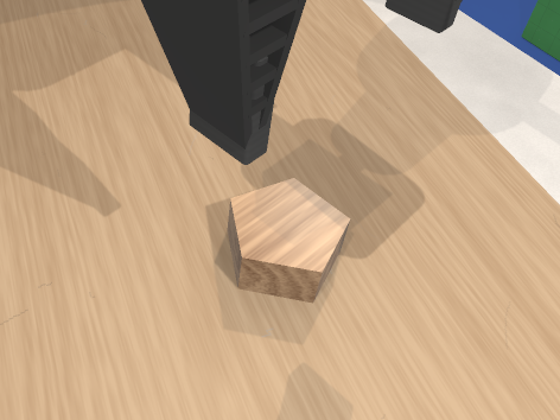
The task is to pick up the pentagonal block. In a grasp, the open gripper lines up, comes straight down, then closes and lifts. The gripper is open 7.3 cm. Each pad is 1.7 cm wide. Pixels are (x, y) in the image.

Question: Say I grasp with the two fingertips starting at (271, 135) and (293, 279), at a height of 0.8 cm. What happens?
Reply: A finger hits the pentagonal block on the way in.
